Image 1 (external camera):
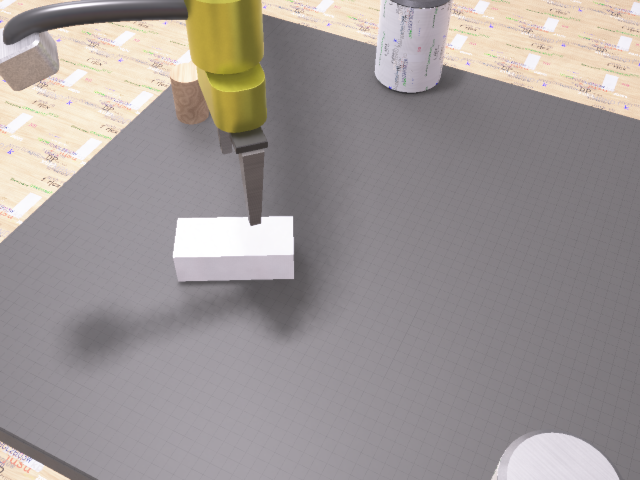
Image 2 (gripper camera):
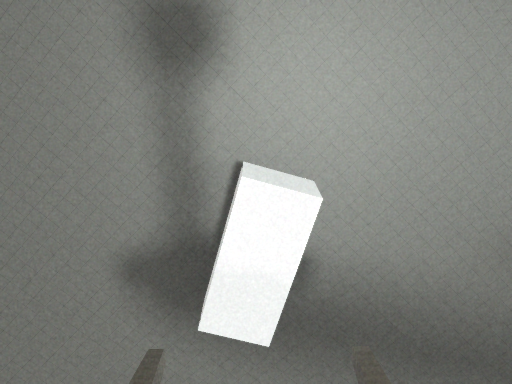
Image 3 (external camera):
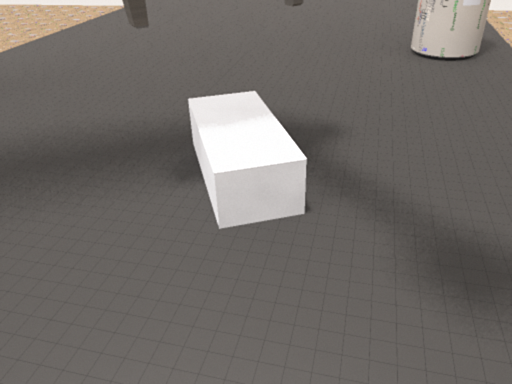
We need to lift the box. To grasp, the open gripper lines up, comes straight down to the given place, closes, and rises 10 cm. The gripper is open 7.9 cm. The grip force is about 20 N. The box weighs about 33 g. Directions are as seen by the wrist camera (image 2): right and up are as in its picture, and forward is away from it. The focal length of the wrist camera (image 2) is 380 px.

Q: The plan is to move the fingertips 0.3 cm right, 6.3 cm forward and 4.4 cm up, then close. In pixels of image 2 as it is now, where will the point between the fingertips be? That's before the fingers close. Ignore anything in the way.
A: (263, 232)

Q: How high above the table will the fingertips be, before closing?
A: 1.3 cm

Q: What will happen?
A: It's held firmly, and lifts cleanly.
